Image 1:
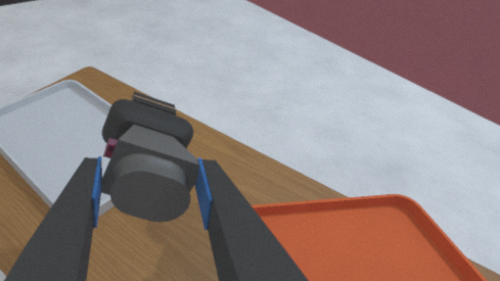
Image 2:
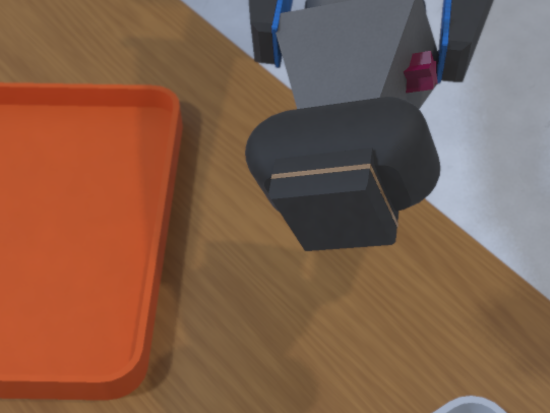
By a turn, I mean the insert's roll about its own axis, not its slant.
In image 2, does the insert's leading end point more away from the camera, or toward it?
toward
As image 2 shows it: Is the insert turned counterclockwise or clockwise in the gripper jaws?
counterclockwise
